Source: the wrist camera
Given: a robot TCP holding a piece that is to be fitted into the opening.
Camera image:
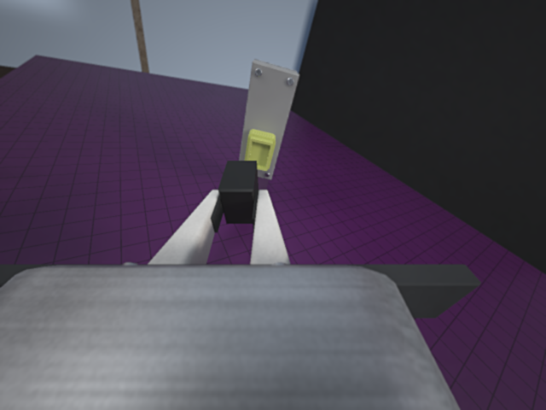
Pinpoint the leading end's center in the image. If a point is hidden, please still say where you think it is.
(244,177)
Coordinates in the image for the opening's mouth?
(259,155)
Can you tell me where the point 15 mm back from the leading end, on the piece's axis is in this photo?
(241,195)
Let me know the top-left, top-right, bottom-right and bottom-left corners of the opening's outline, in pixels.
(252,141), (270,145), (265,168), (248,165)
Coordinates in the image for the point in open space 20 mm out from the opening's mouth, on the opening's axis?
(257,166)
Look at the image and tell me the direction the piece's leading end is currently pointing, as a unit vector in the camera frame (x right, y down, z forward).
[0.00, -0.68, 0.73]
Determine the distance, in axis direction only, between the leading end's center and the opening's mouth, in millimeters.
64 mm
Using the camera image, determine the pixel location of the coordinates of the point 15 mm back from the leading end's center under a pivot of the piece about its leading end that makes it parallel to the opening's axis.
(240,193)
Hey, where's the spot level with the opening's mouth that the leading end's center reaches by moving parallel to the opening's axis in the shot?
(253,135)
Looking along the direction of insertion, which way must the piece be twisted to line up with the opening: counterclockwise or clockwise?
clockwise
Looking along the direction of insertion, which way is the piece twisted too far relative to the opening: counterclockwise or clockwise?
counterclockwise
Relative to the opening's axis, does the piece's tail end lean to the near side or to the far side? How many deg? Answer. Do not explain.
far side, 3.3°
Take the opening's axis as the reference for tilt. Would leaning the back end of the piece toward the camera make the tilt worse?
No
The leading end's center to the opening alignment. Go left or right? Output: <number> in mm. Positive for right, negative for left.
7
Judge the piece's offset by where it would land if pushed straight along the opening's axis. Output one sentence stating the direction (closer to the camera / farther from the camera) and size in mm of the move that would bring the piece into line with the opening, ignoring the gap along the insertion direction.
Move it 16 mm farther from the camera.
